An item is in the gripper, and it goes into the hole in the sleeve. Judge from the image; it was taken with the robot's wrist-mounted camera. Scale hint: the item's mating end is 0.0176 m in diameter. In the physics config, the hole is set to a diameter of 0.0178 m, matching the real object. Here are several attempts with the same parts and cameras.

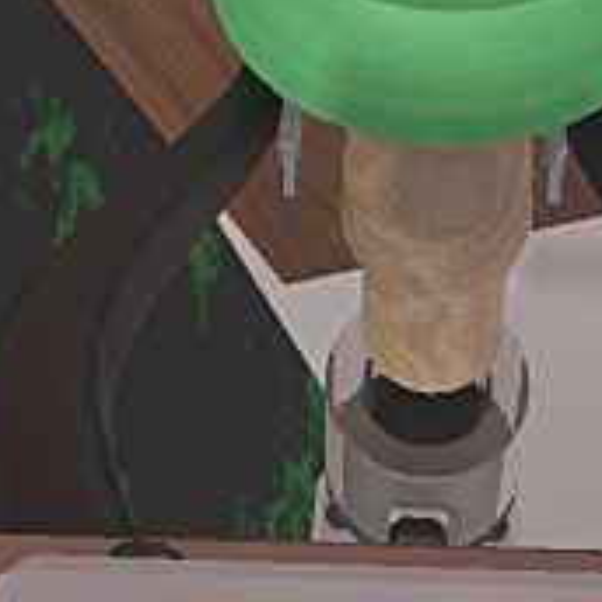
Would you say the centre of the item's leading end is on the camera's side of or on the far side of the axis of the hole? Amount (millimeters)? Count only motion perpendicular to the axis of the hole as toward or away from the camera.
camera's side, 4.8 mm

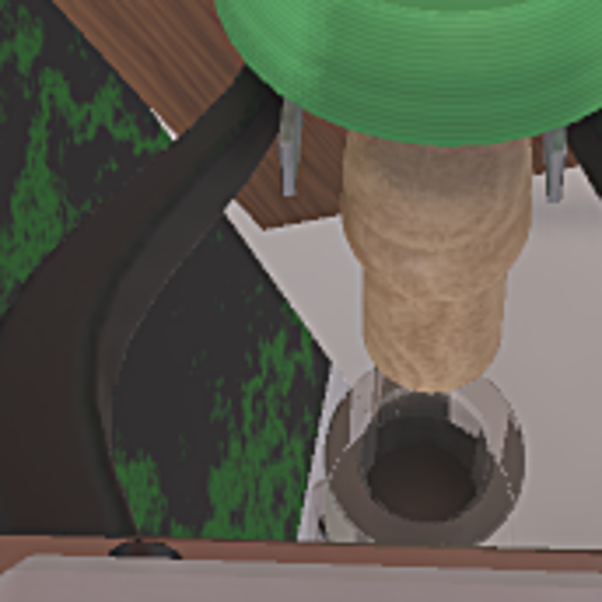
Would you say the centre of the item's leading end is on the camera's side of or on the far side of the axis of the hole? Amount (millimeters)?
far side, 2.1 mm

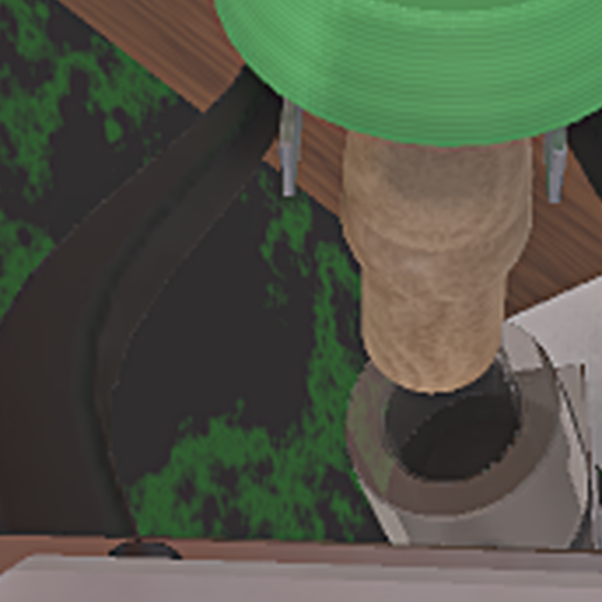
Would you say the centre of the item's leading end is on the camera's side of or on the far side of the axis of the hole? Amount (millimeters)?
far side, 5.2 mm

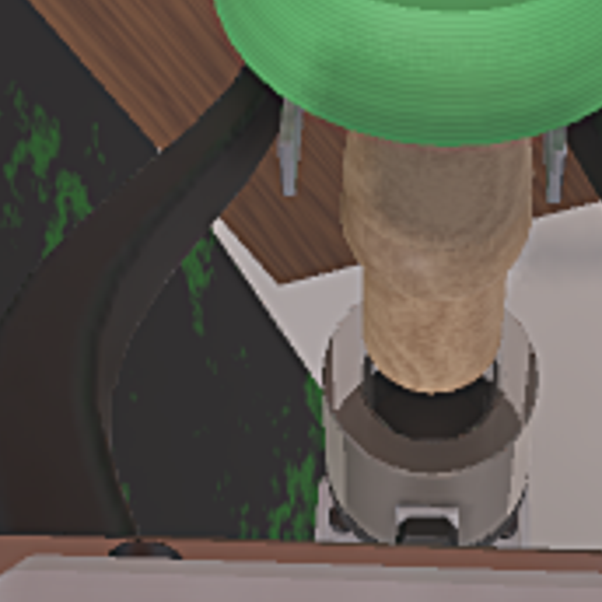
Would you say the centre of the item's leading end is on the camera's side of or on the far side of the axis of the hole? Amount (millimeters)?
0.0 mm

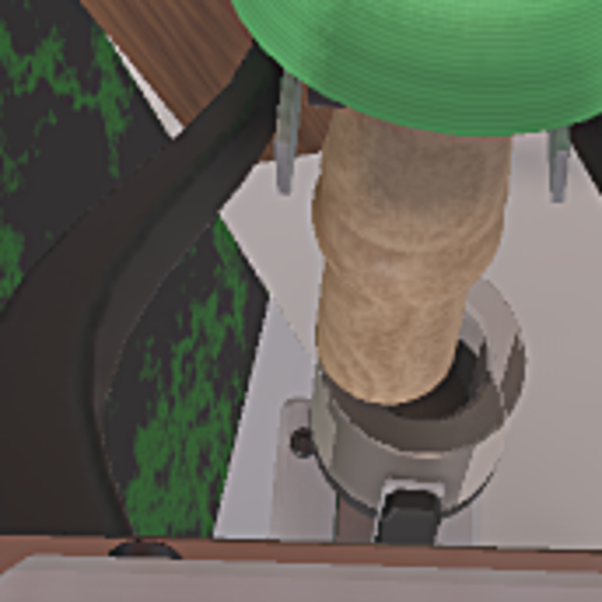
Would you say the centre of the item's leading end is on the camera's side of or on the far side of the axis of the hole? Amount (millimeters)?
camera's side, 6.9 mm

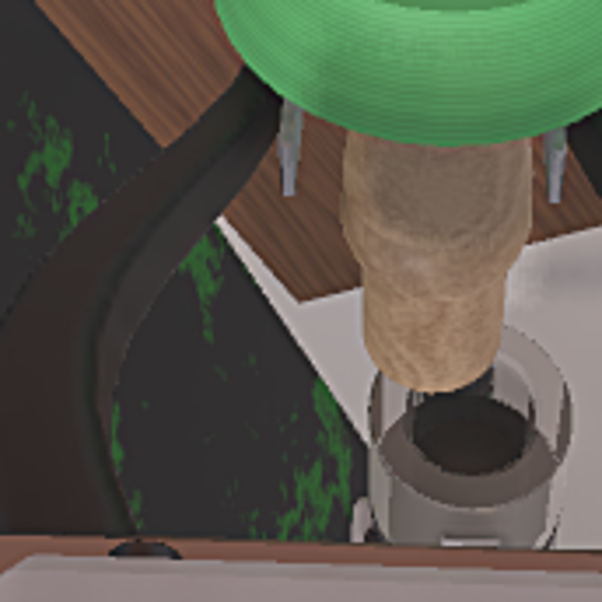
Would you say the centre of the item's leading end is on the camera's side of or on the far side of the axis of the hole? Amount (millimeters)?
camera's side, 3.1 mm

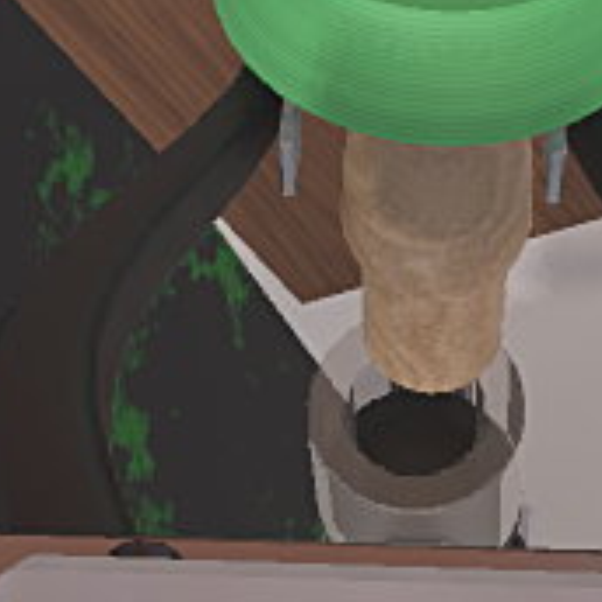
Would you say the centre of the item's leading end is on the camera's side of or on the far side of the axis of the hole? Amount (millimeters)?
far side, 3.7 mm

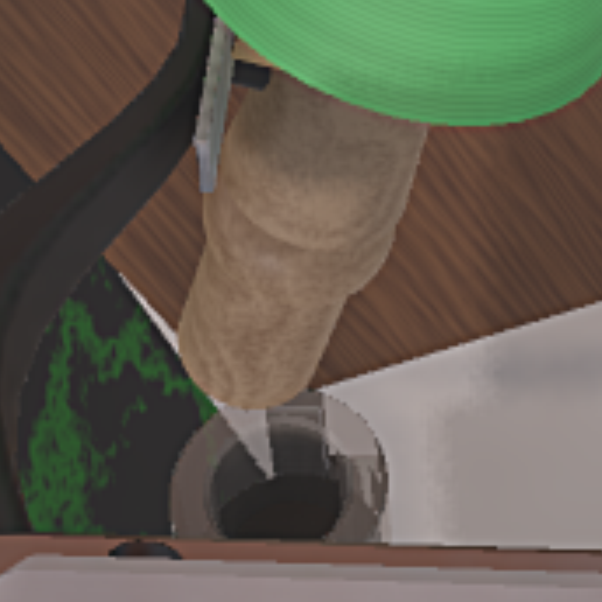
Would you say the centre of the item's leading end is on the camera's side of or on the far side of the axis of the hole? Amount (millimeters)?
far side, 4.4 mm
